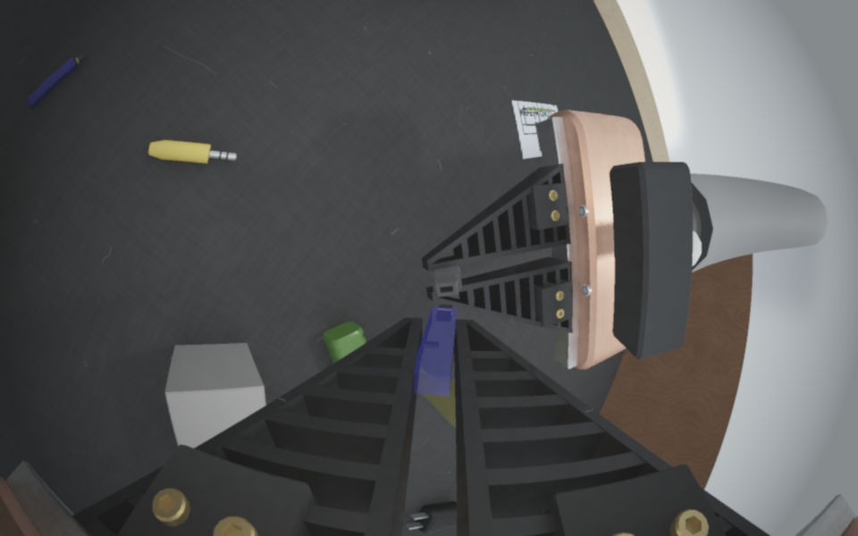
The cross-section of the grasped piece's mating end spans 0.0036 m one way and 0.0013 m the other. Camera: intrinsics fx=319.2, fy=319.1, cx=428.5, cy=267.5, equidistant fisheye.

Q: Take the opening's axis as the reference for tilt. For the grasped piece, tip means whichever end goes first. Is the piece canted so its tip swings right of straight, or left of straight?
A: Right
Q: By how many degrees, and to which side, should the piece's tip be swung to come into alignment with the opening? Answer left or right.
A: 3.1 degrees, left
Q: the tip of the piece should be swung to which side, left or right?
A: left
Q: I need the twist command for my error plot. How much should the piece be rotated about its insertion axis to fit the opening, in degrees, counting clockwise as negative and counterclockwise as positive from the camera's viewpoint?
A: 9.5°
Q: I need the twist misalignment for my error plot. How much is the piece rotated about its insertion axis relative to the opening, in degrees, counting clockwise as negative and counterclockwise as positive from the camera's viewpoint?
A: -9.5°
